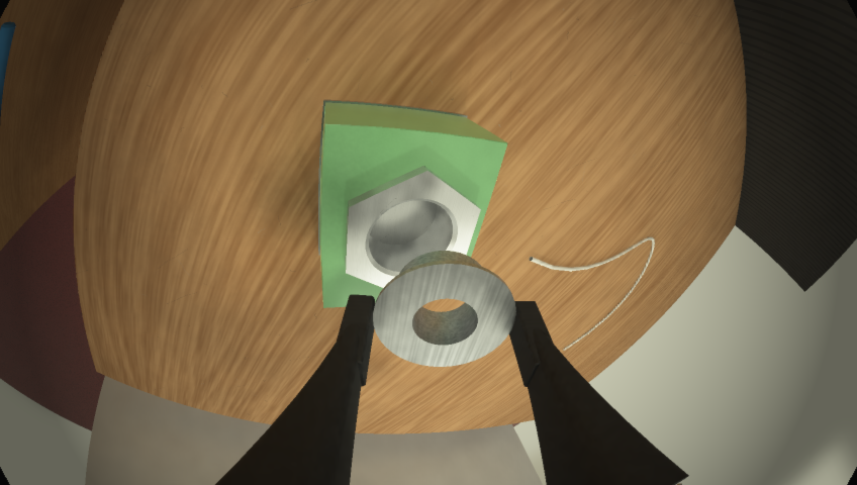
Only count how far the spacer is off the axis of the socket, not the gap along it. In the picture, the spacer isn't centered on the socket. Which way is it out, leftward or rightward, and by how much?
Rightward, 2.4 mm

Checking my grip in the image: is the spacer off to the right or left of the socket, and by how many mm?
Right, 2.4 mm

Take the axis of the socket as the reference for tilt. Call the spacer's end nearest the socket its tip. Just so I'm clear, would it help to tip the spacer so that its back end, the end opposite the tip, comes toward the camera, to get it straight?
No

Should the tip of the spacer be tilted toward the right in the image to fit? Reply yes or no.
no
